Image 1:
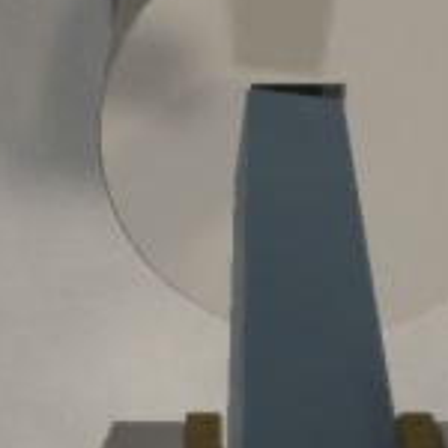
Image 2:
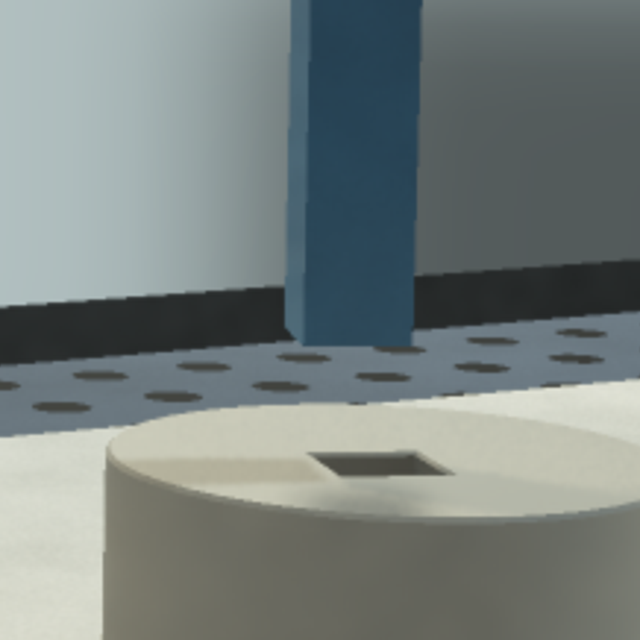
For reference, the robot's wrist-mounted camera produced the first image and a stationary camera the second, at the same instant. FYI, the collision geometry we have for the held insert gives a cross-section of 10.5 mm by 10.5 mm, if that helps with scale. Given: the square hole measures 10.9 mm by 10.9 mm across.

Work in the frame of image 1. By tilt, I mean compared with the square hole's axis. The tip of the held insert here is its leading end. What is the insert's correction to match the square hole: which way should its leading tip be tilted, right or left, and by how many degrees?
Left, 1.7 degrees
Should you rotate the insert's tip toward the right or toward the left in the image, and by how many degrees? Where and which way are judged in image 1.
Toward the left, 1.7°
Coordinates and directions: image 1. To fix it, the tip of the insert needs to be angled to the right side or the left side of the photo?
It needs to be angled to the left side.
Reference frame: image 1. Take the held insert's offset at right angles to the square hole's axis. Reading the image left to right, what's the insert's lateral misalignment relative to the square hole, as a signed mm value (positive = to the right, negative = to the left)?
-1.0 mm
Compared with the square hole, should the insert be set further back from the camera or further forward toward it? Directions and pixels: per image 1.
Further back
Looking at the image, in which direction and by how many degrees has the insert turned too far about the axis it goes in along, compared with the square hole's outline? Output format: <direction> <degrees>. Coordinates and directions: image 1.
clockwise 6.4
